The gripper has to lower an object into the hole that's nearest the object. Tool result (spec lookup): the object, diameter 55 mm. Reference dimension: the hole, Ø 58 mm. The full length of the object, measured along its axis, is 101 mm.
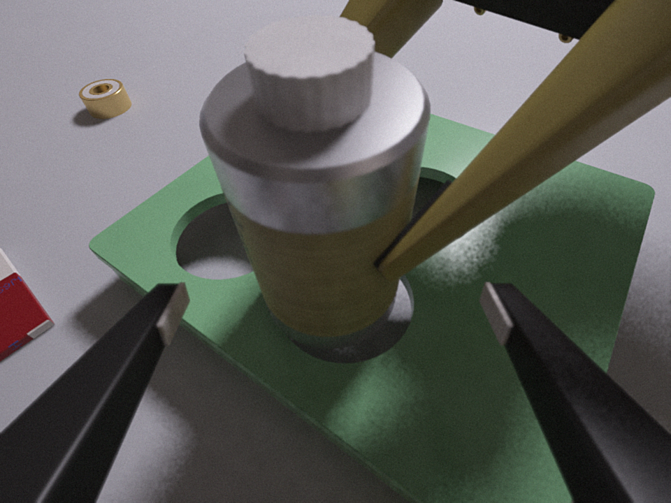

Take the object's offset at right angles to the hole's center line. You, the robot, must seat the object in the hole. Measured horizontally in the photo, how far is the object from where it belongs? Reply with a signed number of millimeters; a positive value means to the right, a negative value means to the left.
-5.6 mm
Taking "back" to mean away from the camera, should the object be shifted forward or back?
forward
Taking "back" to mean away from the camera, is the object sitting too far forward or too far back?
too far back
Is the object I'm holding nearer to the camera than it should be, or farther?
It's farther than it should be.
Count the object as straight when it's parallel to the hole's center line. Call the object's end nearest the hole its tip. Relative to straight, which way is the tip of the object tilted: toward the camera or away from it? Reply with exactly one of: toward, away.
away
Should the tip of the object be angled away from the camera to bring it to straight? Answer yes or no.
no
